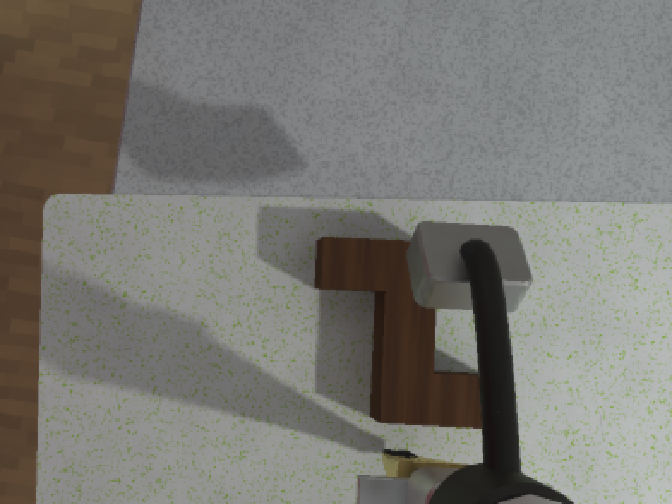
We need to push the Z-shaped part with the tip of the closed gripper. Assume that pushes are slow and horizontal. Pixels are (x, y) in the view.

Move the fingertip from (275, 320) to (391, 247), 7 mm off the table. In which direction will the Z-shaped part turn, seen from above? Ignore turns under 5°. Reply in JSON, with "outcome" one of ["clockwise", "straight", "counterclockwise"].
{"outcome": "clockwise"}
